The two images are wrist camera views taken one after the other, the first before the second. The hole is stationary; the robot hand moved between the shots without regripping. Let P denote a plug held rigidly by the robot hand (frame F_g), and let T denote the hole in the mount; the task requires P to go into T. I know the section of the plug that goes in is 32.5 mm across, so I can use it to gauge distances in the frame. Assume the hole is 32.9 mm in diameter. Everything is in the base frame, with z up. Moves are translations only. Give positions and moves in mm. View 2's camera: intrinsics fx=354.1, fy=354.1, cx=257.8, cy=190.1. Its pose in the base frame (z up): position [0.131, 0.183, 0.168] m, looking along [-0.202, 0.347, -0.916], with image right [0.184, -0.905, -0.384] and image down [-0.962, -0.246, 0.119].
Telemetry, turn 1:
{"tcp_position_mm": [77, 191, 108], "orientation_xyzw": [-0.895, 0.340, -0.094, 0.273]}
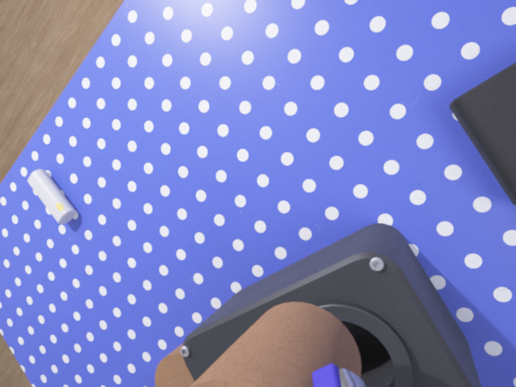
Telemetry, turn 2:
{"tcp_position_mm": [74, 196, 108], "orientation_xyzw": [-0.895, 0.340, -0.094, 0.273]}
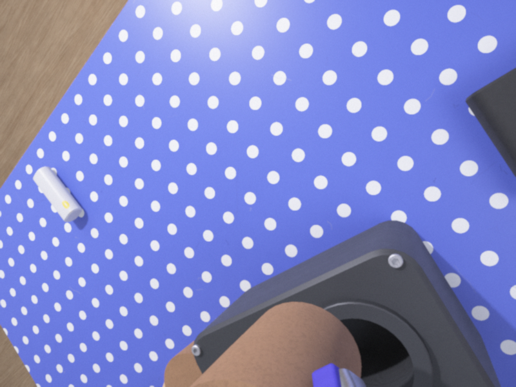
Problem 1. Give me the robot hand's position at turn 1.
[77, 191, 108]

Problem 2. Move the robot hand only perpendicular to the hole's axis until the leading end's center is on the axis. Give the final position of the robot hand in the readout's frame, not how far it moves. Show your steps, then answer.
Now at [74, 196, 108]
Move by [-14, -16, 0]
x: 74 - 14 = 60
y: 196 - 16 = 180
z: 108 + 0 = 108
So: [60, 180, 108]

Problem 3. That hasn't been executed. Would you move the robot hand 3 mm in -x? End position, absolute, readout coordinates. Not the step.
[71, 196, 108]
